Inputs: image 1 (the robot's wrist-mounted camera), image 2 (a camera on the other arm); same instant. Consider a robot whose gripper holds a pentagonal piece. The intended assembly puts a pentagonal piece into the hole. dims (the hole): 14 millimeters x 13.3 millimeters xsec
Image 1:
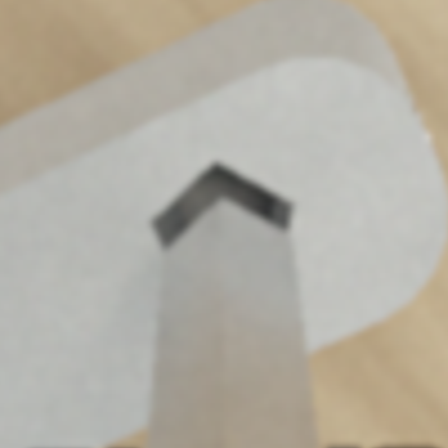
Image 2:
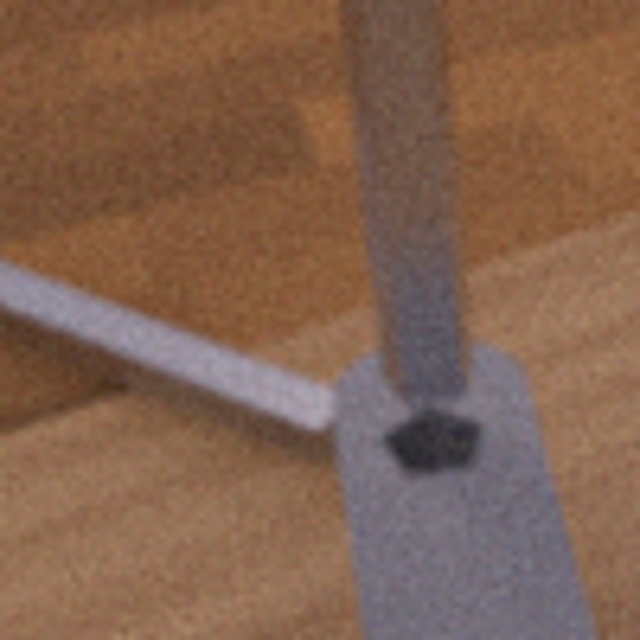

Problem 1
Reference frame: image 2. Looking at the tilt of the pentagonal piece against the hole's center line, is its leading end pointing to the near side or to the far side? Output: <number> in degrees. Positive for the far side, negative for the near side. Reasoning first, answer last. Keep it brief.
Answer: Leading end at (430, 379)
50 mm back along its center line: (396, 36)
If it were straight, that would be at (397, 36)
The difference has a component of 0.5 px to the far side
At about 4.38 px/mm, that's 0.5 / 4.38 = 0.1 mm
Its tail end leans asin(0.1 / 50) = 0° that way
Answer: 0
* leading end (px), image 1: (230, 265)
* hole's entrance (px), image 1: (225, 236)
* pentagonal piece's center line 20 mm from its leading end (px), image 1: (232, 327)
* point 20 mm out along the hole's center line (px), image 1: (225, 292)
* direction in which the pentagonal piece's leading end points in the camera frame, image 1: [-0.02, -0.42, 0.91]
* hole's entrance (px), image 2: (434, 442)
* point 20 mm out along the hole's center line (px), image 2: (421, 321)
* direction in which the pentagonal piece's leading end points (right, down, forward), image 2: [0.03, 0.81, 0.59]
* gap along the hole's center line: 10.3 mm
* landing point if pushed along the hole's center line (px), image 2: (436, 439)
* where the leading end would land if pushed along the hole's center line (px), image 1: (230, 237)
